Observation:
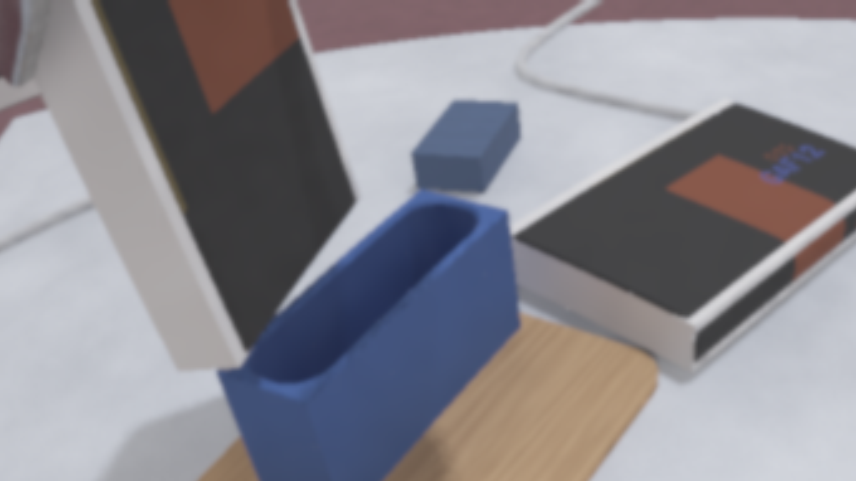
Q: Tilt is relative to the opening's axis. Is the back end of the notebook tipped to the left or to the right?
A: left
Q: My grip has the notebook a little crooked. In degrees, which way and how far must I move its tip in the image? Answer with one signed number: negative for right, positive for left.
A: 6°
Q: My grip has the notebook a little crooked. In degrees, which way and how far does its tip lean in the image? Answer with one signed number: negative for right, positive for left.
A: -6°
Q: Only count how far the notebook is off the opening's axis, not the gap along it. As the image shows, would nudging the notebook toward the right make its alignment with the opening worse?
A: No
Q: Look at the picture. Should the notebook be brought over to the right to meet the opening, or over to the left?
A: right
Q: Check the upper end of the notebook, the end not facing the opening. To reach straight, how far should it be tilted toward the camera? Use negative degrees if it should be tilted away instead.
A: 7°
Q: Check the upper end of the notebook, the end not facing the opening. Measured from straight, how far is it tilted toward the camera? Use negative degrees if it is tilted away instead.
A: -7°
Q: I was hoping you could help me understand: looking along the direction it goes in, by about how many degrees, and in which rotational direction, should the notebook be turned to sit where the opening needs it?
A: 17° clockwise
